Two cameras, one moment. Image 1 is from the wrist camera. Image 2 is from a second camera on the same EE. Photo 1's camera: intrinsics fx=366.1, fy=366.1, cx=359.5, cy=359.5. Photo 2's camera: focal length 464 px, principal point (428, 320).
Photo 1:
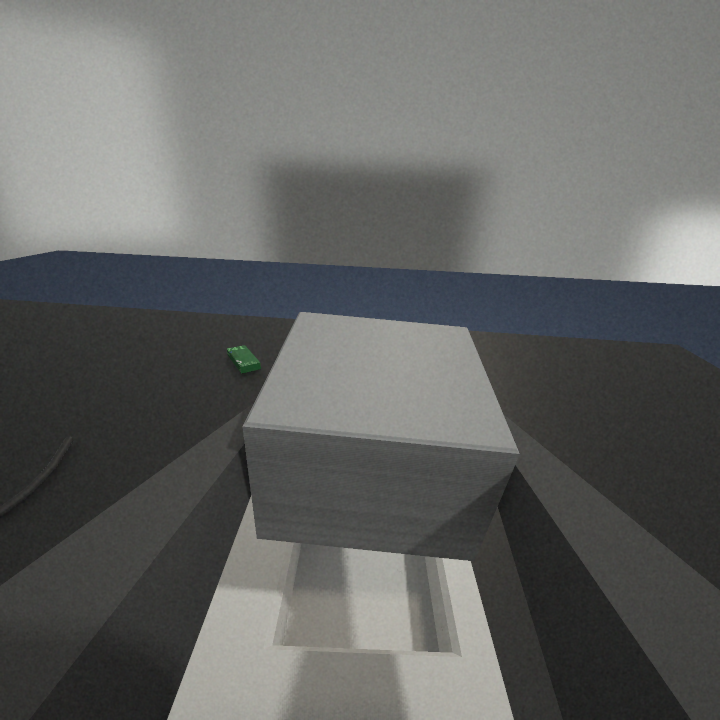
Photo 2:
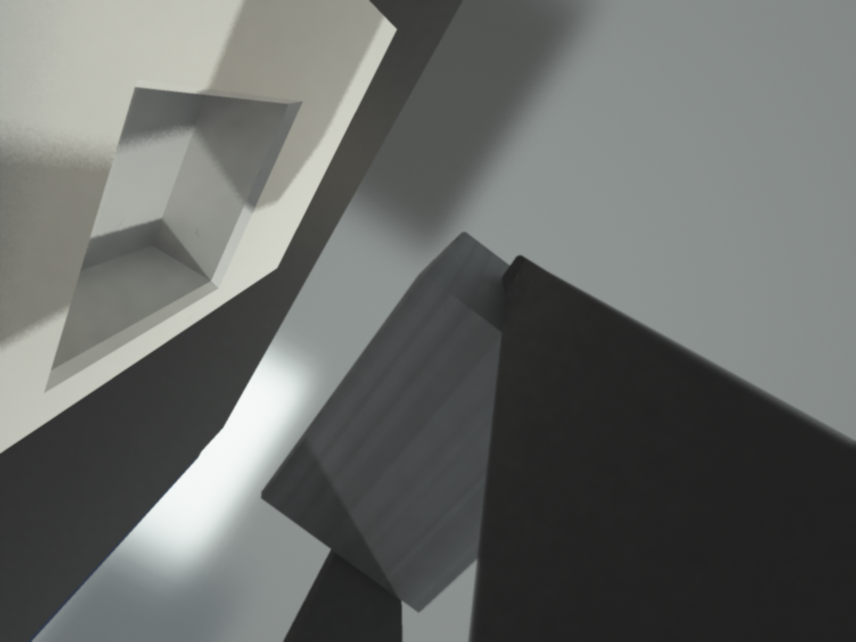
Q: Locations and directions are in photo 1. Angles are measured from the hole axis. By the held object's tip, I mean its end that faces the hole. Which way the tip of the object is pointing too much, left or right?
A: It points too much to the left.
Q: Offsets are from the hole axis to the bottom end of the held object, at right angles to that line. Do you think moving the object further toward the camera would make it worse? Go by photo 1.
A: Yes
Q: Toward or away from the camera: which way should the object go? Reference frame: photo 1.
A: Away from the camera
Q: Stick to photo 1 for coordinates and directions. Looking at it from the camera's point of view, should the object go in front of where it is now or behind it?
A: behind
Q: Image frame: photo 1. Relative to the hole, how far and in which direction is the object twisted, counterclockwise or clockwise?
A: It's twisted 2° clockwise.
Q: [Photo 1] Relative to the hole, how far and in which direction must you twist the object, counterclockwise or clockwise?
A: Twist it 2° counterclockwise.
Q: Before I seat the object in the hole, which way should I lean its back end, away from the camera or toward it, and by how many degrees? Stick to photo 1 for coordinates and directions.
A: Away from the camera, by 6 degrees.
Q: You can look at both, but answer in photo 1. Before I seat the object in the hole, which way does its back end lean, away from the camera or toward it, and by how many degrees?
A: Toward the camera, by 6 degrees.
